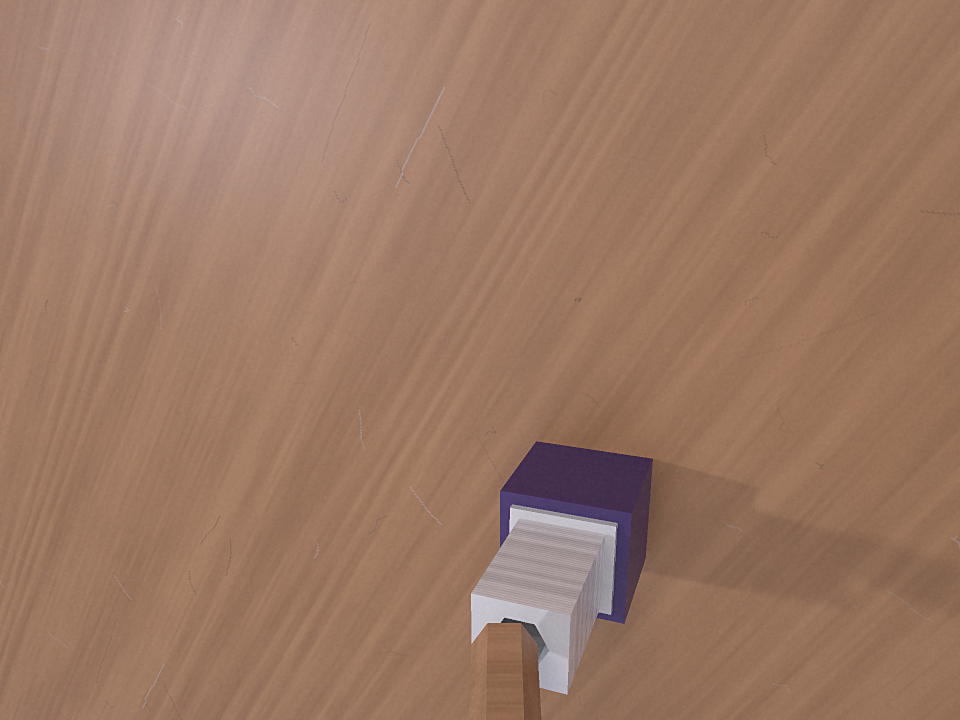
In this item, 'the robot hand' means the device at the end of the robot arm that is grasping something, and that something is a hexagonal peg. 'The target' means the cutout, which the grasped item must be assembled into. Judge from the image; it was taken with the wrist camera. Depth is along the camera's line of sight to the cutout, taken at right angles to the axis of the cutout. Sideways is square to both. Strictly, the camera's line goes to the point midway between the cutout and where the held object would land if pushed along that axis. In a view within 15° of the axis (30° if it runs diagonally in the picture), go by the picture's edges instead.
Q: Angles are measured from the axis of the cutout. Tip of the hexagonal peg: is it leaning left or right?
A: Left.

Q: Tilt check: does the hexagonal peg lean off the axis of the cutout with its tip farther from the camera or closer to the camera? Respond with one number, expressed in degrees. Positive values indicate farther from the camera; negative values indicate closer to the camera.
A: -1

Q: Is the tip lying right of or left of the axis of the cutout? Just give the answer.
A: Left

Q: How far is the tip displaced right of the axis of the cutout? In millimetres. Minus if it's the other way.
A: -2.4

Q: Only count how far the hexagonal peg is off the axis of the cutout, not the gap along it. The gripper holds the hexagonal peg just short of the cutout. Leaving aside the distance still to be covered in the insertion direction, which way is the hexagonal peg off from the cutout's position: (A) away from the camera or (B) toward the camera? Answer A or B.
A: B

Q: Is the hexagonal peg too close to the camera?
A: Yes.

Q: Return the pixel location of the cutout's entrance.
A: (519, 643)

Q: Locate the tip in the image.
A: (504, 641)

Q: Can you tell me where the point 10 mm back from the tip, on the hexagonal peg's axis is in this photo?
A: (504, 692)

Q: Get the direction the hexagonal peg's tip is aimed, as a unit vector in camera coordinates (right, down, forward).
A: [0.02, -0.46, 0.89]

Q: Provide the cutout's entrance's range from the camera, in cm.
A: 14.9 cm

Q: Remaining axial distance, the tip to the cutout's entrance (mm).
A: 7.4 mm

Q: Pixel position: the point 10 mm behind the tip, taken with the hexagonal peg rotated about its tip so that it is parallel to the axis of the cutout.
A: (483, 681)

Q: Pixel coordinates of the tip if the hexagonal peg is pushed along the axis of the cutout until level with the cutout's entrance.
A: (518, 614)

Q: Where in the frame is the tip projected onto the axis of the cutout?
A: (505, 671)
